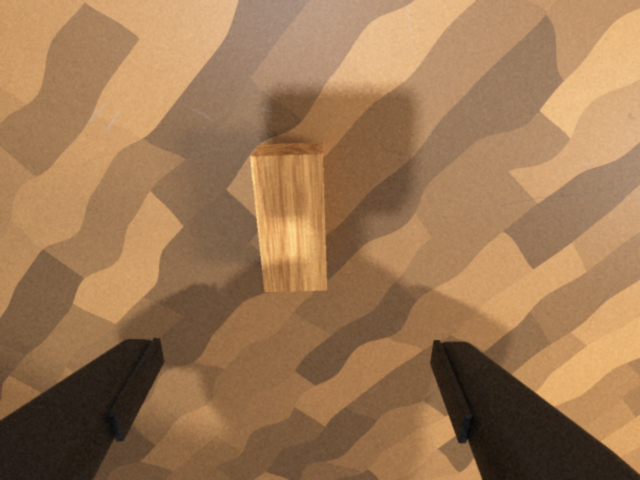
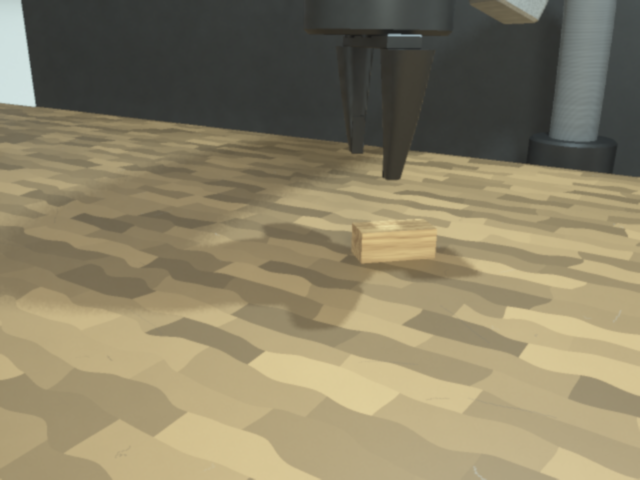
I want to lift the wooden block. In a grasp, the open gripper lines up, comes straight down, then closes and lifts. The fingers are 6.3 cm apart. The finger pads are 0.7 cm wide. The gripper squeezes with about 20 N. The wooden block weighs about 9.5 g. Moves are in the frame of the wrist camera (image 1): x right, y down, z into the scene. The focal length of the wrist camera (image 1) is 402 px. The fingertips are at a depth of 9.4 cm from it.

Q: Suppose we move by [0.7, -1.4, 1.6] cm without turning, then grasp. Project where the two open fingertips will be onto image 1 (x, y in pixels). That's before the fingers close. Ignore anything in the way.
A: [211, 282] and [441, 283]

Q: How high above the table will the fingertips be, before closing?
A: 3.4 cm

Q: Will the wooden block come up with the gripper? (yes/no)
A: no

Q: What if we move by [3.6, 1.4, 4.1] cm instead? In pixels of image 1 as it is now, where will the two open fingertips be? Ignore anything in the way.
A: [318, 357] and [506, 358]

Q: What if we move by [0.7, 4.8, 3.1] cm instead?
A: [223, 474] and [424, 476]
